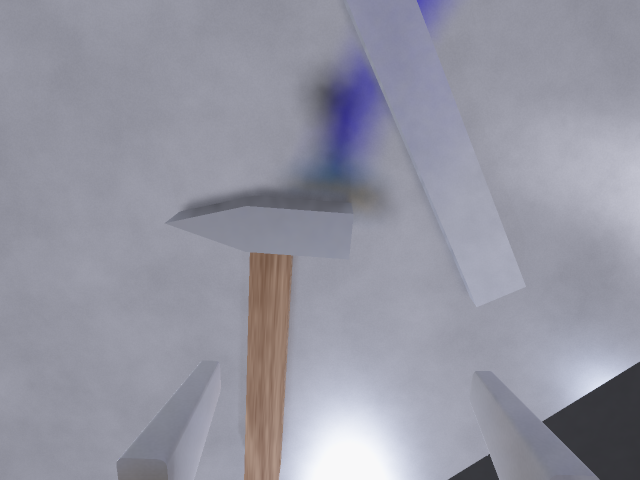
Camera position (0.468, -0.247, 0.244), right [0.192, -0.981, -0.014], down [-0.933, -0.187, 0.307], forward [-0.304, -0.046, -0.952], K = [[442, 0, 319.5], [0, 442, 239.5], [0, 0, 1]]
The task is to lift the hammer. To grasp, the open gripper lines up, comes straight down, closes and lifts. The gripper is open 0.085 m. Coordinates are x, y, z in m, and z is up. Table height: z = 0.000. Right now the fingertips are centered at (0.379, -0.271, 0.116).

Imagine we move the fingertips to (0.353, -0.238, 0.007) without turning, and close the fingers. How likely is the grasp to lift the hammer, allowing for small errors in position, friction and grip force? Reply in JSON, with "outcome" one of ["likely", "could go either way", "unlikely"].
{"outcome": "likely"}

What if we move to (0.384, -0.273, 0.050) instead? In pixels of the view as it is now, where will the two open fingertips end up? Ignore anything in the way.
(256, 284) and (434, 291)

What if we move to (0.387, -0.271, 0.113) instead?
(225, 351) and (475, 360)
